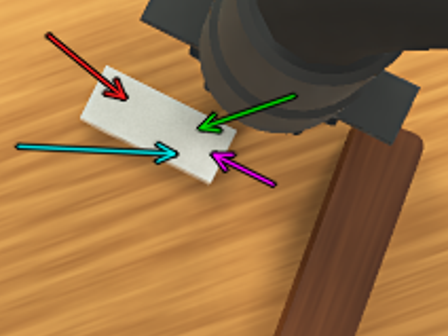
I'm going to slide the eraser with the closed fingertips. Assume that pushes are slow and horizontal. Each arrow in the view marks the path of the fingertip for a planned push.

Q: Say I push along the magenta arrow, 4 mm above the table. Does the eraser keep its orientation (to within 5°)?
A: Yes

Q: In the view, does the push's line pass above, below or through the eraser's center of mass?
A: Through it
